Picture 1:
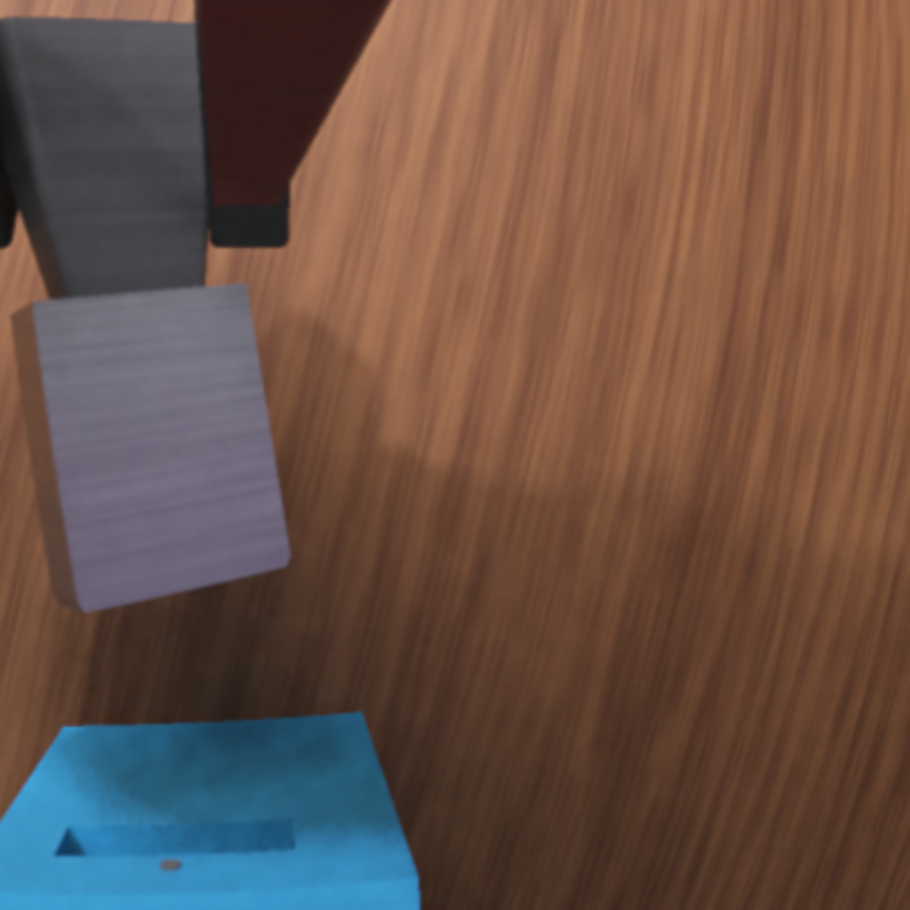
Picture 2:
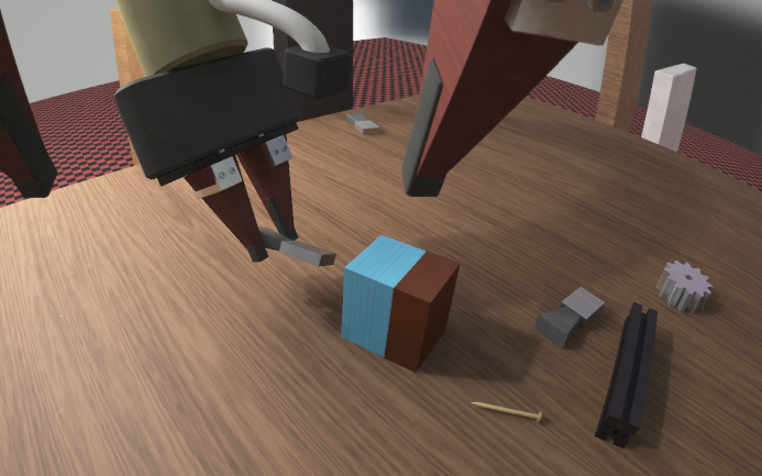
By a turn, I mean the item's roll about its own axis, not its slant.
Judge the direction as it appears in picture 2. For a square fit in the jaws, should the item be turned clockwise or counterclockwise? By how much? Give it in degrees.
30° counterclockwise
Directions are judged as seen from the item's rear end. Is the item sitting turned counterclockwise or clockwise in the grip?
Counterclockwise
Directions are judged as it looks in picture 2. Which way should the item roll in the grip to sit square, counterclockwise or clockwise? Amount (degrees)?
30° counterclockwise
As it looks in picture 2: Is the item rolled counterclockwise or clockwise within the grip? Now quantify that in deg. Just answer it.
30° clockwise
